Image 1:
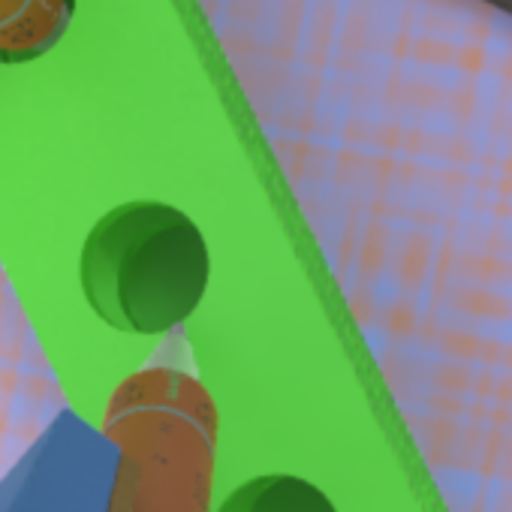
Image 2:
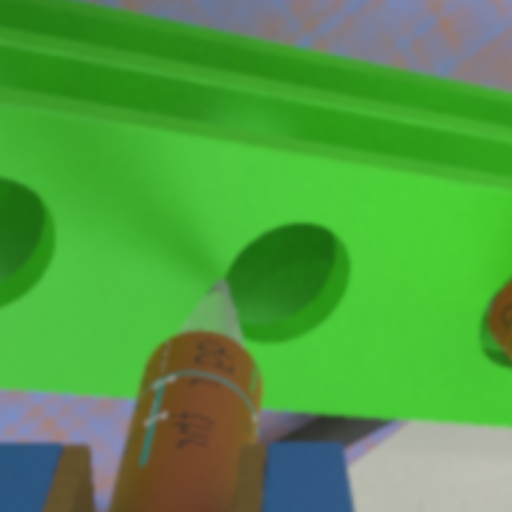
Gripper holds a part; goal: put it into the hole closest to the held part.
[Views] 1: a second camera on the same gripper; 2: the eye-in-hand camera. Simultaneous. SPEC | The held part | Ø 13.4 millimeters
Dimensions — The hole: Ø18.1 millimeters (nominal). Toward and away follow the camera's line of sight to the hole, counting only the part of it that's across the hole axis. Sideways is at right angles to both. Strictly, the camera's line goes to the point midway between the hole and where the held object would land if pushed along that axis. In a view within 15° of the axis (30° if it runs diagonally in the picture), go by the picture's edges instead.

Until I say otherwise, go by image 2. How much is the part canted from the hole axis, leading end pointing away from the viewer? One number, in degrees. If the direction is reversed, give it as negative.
24

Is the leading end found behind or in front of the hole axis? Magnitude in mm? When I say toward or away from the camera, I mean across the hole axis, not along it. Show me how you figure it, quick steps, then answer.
Image 2: leading end at (221,284), hole at (286,284)
Image 1: leading end at (178,326), hole at (143,267)
Let g be the gap along the axis, d the offset away from image 2's camera, and s the offset to the right in image 2
s ≈ -6.7 mm
In image 2 it looks -4.9 mm out along the axis: 0.65 g + 0.76 d + 0.02 s = -4.9
In image 1 it looks 5.2 mm across the axis (down is positive): -0.98 d + 0.2 s = 5.2
Solving: g = 0.5 mm, d = -6.7 mm
Answer: in front, 6.7 mm

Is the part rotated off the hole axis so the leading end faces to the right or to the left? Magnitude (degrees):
right, 15°

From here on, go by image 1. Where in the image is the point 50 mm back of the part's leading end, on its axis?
(148,495)

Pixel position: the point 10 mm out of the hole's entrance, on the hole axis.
(123,257)

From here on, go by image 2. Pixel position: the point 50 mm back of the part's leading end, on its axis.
(187,468)

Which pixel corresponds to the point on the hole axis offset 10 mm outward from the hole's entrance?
(317,327)

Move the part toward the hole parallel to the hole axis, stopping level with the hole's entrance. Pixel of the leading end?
(219,282)

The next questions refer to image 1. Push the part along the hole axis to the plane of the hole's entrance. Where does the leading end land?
(179,326)

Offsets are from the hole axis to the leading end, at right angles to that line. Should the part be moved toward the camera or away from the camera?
away from the camera
